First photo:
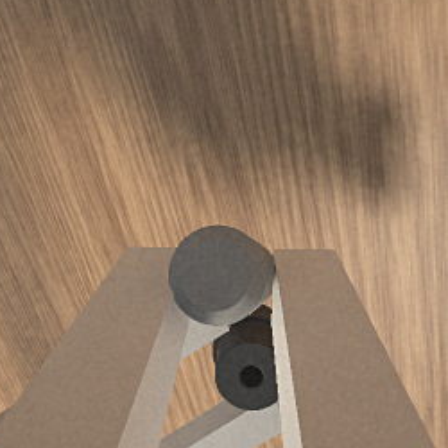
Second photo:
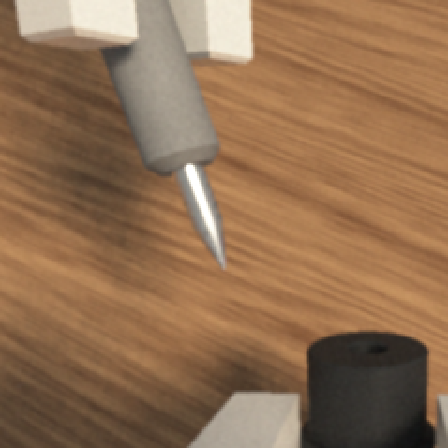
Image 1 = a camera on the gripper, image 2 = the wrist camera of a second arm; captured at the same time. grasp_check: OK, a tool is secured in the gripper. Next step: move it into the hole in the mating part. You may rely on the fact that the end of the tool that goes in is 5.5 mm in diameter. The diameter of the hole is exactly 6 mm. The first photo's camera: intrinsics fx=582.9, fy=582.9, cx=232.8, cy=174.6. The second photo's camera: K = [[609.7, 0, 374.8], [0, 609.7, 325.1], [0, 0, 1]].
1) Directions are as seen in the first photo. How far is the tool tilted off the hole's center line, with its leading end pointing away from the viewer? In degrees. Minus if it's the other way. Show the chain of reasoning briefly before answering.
Leading end at x=253, y=273
50 mm back along its center line: x=226, y=274
If it were straight, that would be at x=256, y=381
The difference has a component of 99.9 px toward the viewer
At about 6.36 px/mm, that's 99.9 / 6.36 = 15.7 mm
Its back end leans asin(15.7 / 50) = 18° that way, so its leading end points away from the viewer
Answer: +18
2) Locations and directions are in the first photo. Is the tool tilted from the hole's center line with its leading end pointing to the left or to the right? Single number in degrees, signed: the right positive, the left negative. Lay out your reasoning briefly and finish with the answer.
Leading end at x=253, y=273
50 mm back along its center line: x=226, y=274
If it were straight, that would be at x=256, y=381
The difference has a component of 28.3 px to the left
At about 6.71 px/mm, that's 28.3 / 6.71 = 4.2 mm
Its back end leans asin(4.2 / 50) = 5° that way, so its leading end points to the right
Answer: +5
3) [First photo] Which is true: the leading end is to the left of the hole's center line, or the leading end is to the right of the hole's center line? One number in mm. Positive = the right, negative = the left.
+0.8
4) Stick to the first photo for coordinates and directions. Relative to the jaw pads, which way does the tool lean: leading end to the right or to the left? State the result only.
Right
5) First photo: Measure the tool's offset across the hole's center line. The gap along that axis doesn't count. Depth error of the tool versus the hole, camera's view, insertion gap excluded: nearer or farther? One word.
nearer
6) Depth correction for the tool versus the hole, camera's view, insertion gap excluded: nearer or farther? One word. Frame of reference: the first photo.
farther
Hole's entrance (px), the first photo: x=251, y=377
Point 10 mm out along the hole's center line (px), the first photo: x=251, y=397
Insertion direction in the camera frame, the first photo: [0.03, -0.15, 0.99]
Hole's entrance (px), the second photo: x=367, y=347
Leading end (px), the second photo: x=224, y=268
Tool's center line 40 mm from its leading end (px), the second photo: x=140, y=41
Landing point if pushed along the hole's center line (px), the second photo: x=227, y=318
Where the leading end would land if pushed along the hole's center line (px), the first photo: x=252, y=261
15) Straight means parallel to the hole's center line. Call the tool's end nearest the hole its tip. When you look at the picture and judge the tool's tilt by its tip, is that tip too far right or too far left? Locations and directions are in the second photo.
The tip is too far right.
